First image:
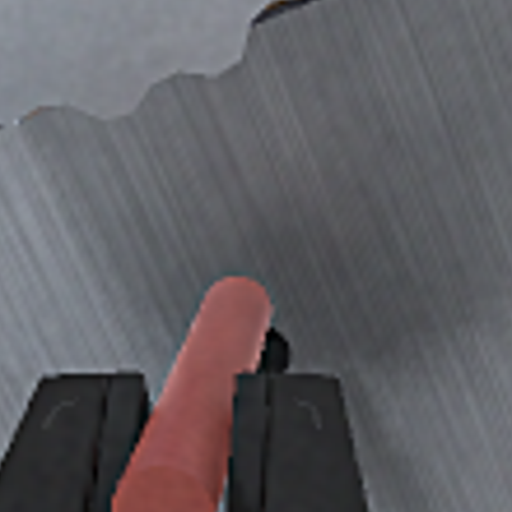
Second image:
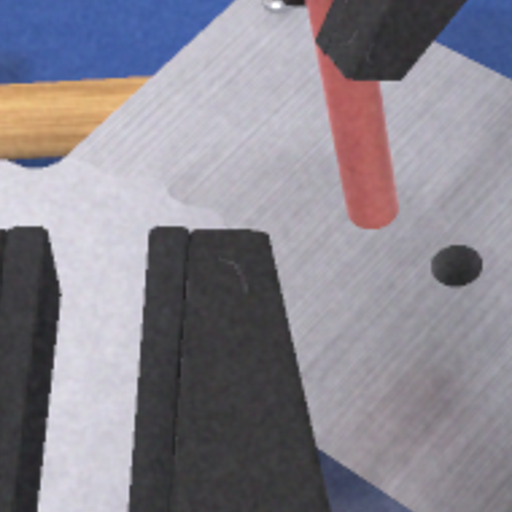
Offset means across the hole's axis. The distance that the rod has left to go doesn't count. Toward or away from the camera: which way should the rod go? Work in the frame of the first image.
Away from the camera
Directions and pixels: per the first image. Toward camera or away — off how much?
8.8 mm toward the camera.
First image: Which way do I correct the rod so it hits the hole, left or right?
right
